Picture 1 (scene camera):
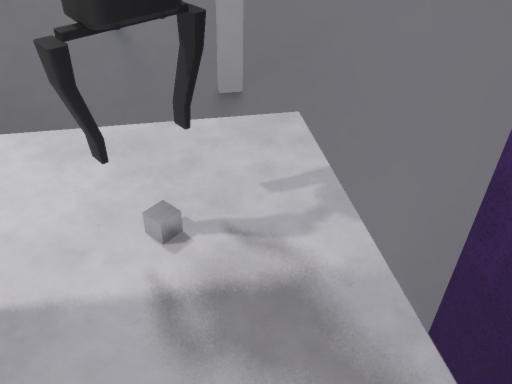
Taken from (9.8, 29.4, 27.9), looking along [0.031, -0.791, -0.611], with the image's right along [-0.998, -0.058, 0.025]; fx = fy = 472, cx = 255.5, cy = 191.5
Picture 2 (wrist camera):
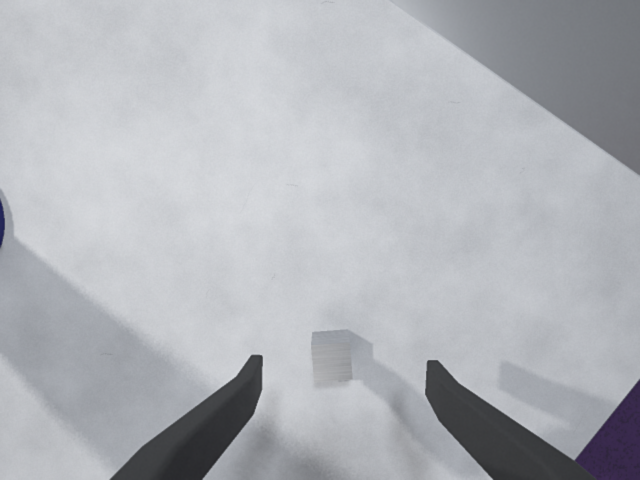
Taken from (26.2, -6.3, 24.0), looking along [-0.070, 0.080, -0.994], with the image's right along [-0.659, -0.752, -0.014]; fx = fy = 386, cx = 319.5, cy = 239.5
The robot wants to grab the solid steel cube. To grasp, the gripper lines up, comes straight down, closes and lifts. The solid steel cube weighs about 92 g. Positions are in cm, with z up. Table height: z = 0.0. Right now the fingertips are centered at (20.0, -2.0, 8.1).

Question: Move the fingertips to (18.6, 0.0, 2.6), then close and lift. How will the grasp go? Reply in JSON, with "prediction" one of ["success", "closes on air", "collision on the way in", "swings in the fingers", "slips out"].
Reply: {"prediction": "closes on air"}

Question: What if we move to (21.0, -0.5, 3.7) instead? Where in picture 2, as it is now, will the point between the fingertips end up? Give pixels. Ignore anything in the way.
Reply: (307, 342)

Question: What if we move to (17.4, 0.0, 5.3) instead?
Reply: (344, 411)

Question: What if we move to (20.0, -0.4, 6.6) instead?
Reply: (317, 381)
